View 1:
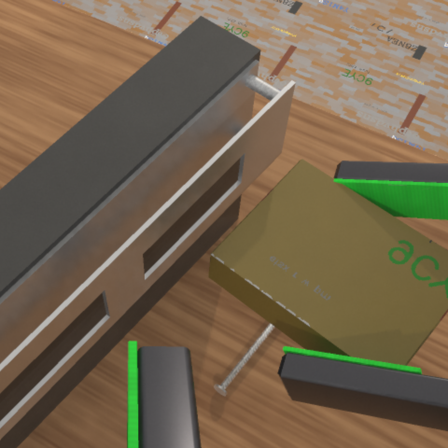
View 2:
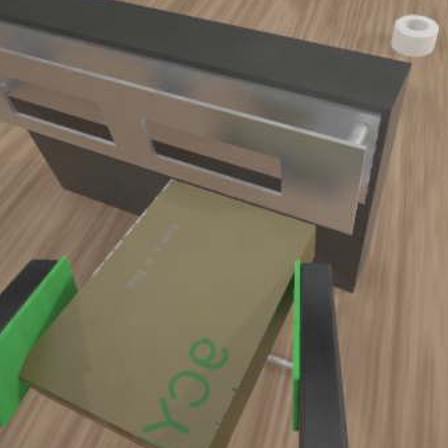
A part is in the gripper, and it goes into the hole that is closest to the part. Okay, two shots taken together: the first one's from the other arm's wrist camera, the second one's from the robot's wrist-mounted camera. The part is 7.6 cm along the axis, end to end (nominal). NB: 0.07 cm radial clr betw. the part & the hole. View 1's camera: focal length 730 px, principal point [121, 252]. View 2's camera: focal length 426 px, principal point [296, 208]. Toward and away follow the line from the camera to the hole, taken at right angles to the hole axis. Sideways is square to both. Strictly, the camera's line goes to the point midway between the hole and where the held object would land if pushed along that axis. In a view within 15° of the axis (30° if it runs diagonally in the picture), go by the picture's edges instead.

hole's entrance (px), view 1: [195, 216]
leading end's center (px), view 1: [254, 217]
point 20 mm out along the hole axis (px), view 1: [237, 246]
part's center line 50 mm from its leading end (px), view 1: [365, 293]
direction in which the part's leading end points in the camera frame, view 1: [-0.74, -0.57, 0.37]
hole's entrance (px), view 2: [211, 157]
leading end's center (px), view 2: [243, 216]
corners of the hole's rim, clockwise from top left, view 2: [140, 117], [280, 158], [281, 196], [153, 156]
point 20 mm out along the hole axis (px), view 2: [182, 193]
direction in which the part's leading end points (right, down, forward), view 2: [0.38, -0.71, 0.59]
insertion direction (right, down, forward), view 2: [0.39, -0.71, 0.59]
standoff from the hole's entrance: 13.7 mm
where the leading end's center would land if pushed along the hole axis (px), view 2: [259, 190]
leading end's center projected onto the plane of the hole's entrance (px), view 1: [226, 198]

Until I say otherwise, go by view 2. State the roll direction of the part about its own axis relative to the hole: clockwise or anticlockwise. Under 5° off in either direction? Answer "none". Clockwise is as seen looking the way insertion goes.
none

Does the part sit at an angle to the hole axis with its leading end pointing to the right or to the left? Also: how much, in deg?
0°

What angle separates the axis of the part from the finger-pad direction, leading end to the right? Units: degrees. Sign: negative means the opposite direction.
22

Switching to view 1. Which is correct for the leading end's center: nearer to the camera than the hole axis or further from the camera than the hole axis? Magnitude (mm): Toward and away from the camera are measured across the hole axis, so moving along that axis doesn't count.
further, 18.3 mm

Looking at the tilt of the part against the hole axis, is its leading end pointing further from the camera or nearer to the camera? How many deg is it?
nearer, 1°
